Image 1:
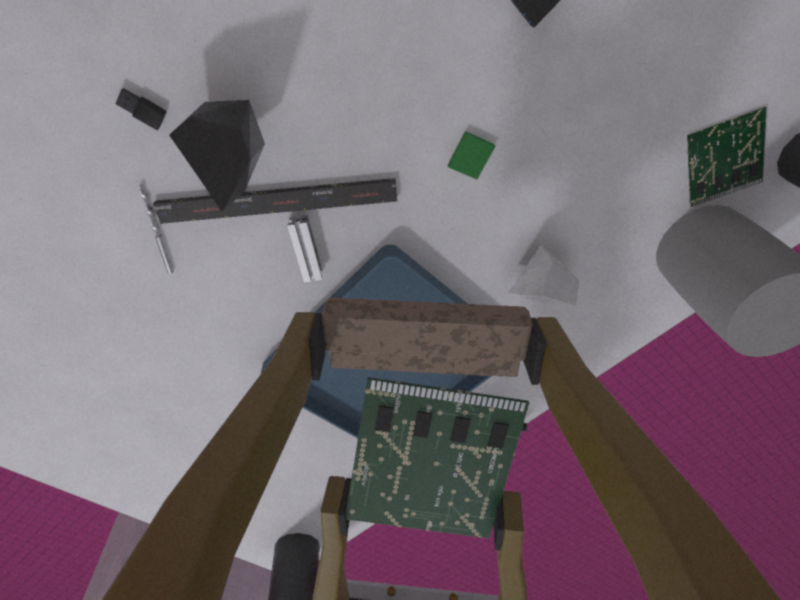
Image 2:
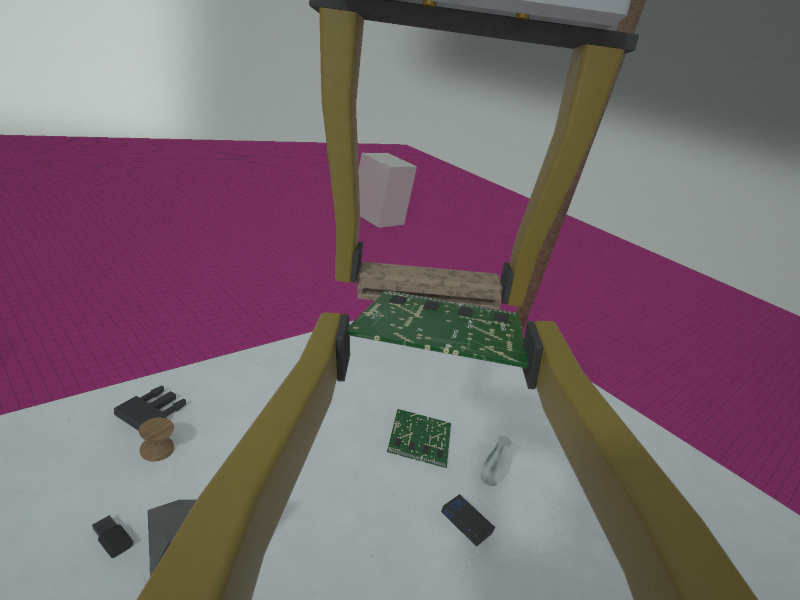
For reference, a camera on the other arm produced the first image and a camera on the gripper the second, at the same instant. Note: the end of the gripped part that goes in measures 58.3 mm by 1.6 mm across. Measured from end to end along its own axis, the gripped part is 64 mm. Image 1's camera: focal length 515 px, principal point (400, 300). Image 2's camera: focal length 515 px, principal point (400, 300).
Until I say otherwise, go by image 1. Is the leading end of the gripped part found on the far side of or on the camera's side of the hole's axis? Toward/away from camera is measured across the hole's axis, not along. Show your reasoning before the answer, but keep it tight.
Image 1: leading end at (448, 389), hole at (423, 364)
Image 2: leading end at (450, 303), hole at (428, 297)
Let g be the gap along the axis, d the offset away from image 1's camera, and s the offset to the right in image 1
s ≈ 9.5 mm
In image 1 it looks 8.1 mm out along the axis: 0.76 g - 0.65 d + 0.02 s = 8.1
In image 2 it looks 2.1 mm out along the axis: 0.44 g + 0.9 d + 0.03 s = 2.1
Solving: g = 8.6 mm, d = -2.2 mm
Answer: camera's side
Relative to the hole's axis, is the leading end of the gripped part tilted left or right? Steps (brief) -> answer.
Leading end at (448, 389)
50 mm back along its center line: (423, 499)
If it were straight, that would be at (440, 479)
The difference has a component of 15.6 px left
At about 2.52 px/mm, that's 15.6 / 2.52 = 6.2 mm
Its back end leans asin(6.2 / 50) = 7° that way, so its leading end points right
Answer: right
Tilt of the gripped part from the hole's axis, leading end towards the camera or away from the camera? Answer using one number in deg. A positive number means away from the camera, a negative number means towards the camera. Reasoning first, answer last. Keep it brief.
Leading end at (448, 389)
50 mm back along its center line: (423, 499)
If it were straight, that would be at (440, 479)
The difference has a component of 24.1 px towards the camera
At about 2.15 px/mm, that's 24.1 / 2.15 = 11.2 mm
Its back end leans asin(11.2 / 50) = 13° that way, so its leading end points away from the camera
Answer: 13
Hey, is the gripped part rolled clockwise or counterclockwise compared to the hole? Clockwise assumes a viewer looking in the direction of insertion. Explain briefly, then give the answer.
Across its leading end, its midline runs from (369, 377) to (526, 401)
Matched to the hole, that would run from (370, 376) to (527, 402)
So it's rolled about 2° clockwise
Answer: clockwise
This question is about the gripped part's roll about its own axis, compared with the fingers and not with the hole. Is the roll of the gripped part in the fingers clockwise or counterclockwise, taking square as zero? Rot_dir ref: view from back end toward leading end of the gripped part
clockwise
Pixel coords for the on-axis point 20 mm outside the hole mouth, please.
(421, 406)
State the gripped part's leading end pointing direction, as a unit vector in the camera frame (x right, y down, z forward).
[0.16, -0.92, -0.36]
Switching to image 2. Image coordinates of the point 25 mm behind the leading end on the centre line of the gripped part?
(445, 317)
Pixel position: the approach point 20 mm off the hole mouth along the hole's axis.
(428, 318)
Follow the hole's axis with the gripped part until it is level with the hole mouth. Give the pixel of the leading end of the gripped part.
(450, 294)
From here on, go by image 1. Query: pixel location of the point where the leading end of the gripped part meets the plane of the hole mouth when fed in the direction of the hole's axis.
(450, 371)
